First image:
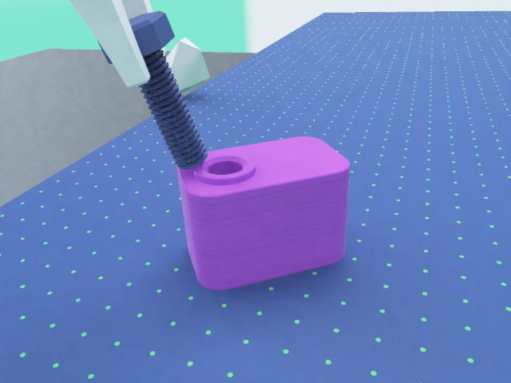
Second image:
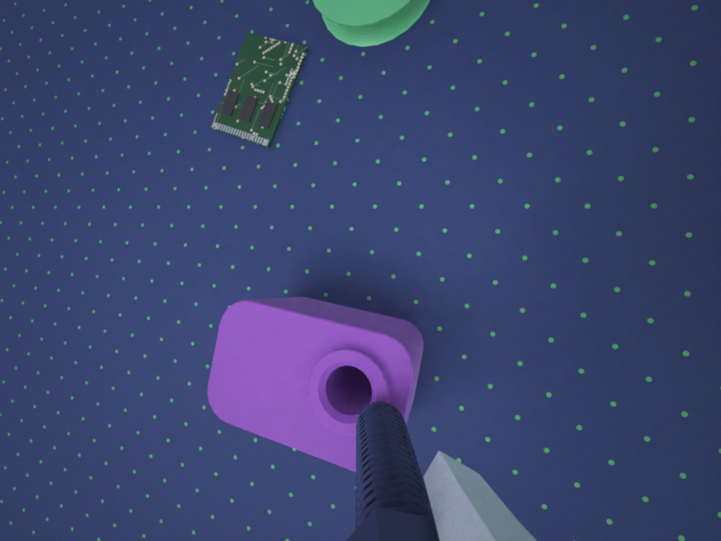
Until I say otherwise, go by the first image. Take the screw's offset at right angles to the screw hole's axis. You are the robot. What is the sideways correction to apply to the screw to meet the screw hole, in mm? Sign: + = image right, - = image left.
+14.4 mm
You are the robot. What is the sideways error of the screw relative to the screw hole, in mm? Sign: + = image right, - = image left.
-14.4 mm
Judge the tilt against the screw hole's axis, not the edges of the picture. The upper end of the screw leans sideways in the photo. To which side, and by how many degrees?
Left, 15.9°
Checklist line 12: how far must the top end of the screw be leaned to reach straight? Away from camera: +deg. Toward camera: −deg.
2.7°
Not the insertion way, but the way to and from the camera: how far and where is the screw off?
3.5 mm too far from the camera
